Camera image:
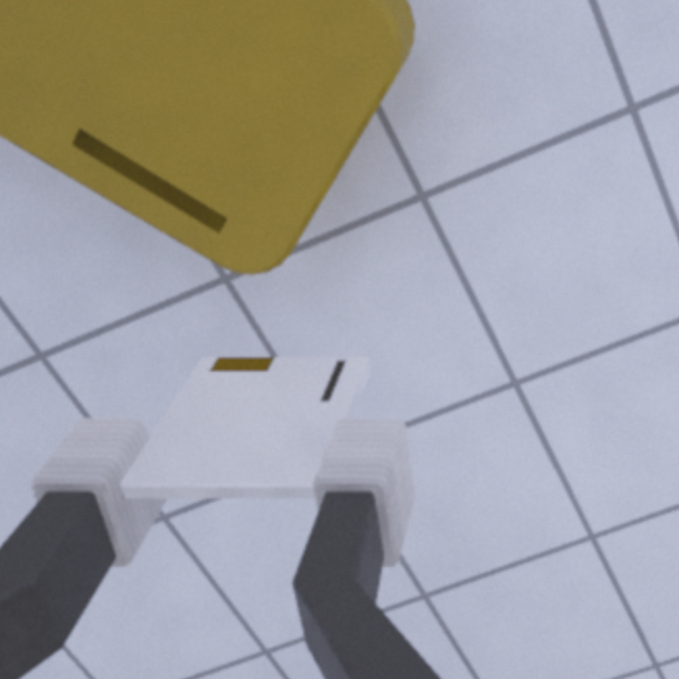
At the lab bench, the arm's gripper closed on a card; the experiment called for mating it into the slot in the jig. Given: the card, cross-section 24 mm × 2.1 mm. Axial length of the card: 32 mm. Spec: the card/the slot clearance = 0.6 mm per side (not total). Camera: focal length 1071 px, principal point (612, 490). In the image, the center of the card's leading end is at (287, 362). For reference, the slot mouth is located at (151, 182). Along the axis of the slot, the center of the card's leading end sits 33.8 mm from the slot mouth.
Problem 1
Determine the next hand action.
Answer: Swing the card's tail end 3° right and 3° up in the image, pivoting on its leading end. Roll it 36° clockwise, as seen from its tail end. Move the card 26 mm left and 17 mm up in the image. Then push it straight in.

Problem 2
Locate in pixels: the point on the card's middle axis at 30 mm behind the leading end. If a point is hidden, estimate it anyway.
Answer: (226, 482)

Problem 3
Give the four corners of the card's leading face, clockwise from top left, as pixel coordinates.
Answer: (202, 356), (369, 356), (371, 369), (205, 369)

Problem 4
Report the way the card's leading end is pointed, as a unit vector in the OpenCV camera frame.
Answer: [0.00, -0.58, 0.81]

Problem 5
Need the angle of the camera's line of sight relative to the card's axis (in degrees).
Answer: 33°

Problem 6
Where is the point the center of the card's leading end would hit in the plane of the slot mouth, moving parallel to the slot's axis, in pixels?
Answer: (328, 276)

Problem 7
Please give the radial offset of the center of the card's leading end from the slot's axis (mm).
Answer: 31 mm
